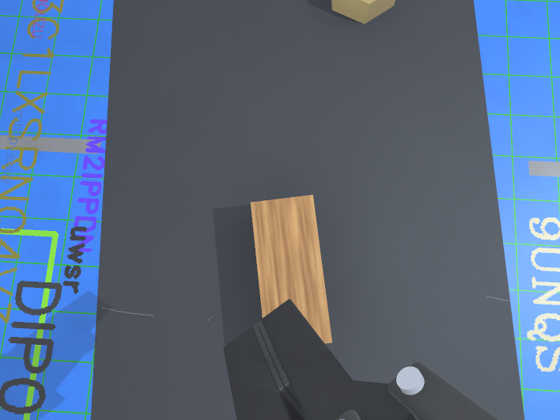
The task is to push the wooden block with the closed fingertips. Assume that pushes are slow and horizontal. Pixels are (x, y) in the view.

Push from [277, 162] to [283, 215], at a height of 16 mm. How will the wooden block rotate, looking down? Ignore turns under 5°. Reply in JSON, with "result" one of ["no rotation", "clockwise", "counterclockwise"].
{"result": "no rotation"}

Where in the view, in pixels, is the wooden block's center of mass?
[290, 271]

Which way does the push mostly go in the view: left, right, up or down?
down
